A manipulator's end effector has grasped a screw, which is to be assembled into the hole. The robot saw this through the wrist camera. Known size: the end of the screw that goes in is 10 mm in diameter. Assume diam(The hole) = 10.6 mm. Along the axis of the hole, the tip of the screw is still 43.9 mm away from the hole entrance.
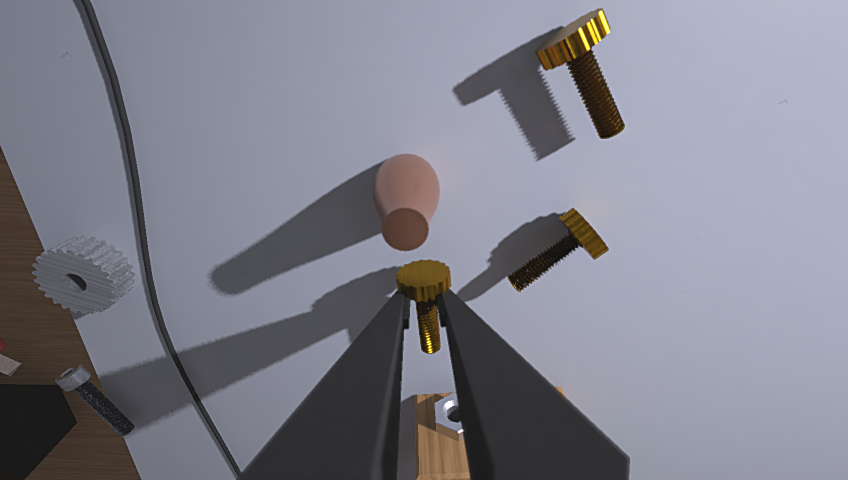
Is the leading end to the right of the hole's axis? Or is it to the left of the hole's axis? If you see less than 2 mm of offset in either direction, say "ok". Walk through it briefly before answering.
Leading end at [430, 347], hole at [455, 411]
Gap along the axis ≈ 43.9 mm
Pushed straight in, it lands at [434, 411]
Its miss has a component of 21.9 px left
Scale that way ≈ 1.87 px/mm
Offset = 21.9 / 1.87 = 11.7 mm
Answer: left
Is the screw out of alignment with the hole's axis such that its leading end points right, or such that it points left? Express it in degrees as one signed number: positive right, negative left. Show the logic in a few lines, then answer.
Leading end at [430, 347]
30 mm back along its center line: [425, 295]
If it were straight, that would be at [428, 295]
The difference has a component of 3.0 px left
At about 2.22 px/mm, that's 3.0 / 2.22 = 1.4 mm
Its rear end leans asin(1.4 / 30) = 3° that way, so its leading end points right
Answer: 3
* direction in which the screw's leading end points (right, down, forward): [0.09, 0.89, 0.44]
